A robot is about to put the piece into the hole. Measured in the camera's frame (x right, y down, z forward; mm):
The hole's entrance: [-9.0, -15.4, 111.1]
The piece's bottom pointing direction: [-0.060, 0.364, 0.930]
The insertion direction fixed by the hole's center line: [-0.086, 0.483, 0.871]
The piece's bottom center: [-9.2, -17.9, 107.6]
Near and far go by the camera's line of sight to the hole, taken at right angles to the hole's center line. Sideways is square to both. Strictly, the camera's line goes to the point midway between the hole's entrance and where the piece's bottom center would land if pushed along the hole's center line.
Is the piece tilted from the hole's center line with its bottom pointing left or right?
Right

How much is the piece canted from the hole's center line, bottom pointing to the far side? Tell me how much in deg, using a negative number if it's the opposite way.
8

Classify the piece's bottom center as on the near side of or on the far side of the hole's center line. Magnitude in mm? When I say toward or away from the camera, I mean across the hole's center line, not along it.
0 mm

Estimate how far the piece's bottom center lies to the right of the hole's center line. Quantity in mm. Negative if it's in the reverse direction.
-1
